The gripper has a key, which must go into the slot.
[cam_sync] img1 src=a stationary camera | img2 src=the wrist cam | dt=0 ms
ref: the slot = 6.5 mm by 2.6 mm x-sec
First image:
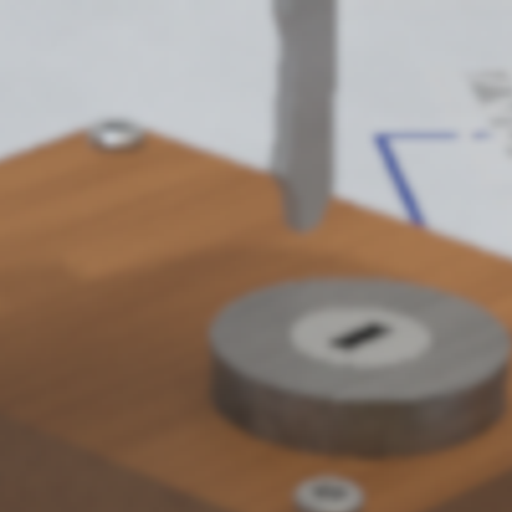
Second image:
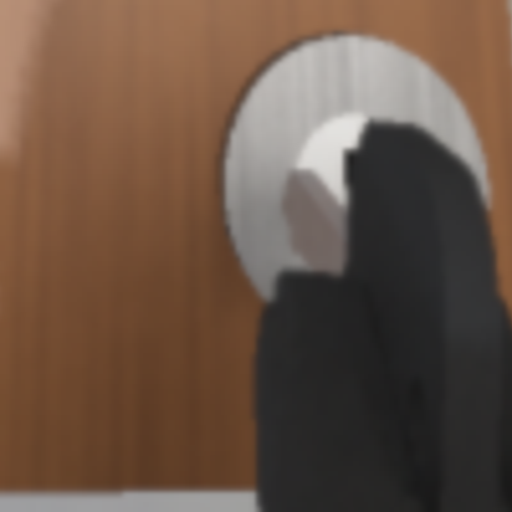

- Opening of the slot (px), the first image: (360, 337)
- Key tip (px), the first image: (301, 226)
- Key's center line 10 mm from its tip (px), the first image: (301, 114)
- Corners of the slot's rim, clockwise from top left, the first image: (325, 343), (373, 322), (396, 330), (348, 352)
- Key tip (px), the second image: (294, 199)
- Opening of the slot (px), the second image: (357, 187)
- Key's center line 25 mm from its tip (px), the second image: (354, 288)
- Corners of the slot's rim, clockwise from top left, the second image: (342, 148), (368, 148), (372, 226), (346, 226)
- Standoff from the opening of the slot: 7.7 mm
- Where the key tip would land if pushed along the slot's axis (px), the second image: (281, 184)
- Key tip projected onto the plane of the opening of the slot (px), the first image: (297, 311)

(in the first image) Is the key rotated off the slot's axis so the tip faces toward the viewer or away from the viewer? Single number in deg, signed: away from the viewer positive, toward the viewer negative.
3

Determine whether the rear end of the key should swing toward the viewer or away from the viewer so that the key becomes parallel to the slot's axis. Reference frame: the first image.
Away

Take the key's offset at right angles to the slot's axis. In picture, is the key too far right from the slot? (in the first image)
No

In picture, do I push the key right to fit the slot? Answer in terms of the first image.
Yes

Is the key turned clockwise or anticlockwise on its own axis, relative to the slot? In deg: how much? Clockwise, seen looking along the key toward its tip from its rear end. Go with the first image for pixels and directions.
Clockwise, 6°

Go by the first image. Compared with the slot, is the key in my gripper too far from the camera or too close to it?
It's too far from the camera.

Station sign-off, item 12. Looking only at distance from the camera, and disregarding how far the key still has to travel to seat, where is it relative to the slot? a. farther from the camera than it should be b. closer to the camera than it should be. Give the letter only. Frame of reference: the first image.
a

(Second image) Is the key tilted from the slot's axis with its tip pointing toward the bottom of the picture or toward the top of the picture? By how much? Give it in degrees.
Up, 4°

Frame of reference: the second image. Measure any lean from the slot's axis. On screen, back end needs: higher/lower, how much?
Higher, 4°
